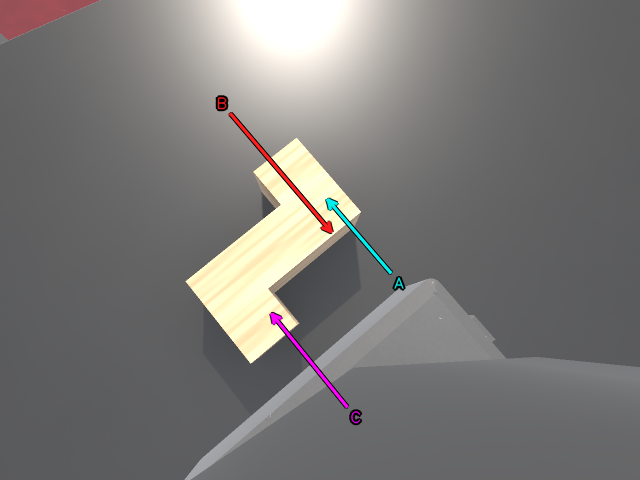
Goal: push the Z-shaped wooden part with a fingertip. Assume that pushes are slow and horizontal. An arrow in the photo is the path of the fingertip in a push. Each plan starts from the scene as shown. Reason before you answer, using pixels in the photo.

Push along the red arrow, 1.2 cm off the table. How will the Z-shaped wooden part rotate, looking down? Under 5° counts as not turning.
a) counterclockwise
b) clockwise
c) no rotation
Center of mass: [277, 251]
Path: [230, 114] to [330, 231]
Looking along the push, its line passes 2.5 cm left of the center of mass.
Pushing on the left turns it clockwise.
Answer: b

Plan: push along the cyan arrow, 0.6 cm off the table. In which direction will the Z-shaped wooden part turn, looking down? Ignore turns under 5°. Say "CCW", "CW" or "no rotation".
Center of mass: [277, 251]
Path: [390, 272] to [328, 200]
Looking along the push, its line passes 3.5 cm right of the center of mass.
Pushing on the right turns it counterclockwise.
Answer: CCW
